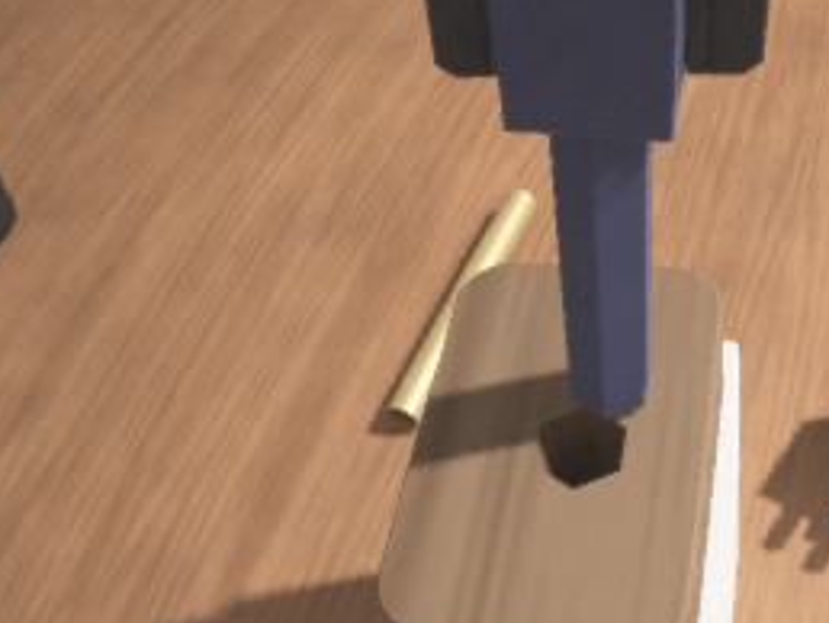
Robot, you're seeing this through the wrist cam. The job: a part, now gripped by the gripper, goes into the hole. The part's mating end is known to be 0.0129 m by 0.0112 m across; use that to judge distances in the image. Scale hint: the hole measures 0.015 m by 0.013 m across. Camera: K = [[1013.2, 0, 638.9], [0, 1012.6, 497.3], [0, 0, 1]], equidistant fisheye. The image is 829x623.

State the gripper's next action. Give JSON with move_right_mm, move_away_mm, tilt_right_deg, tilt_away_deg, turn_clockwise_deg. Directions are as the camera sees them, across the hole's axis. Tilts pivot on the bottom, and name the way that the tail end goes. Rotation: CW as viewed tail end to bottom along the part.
{"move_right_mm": -6.2, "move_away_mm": -8.5, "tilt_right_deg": -5, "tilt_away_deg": -1, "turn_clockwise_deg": 0}
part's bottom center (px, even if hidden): (610, 388)
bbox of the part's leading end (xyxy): [576, 360, 645, 417]
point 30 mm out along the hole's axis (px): (549, 315)
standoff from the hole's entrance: 1.1 mm
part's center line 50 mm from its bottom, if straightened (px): (565, 132)
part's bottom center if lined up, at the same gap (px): (579, 442)
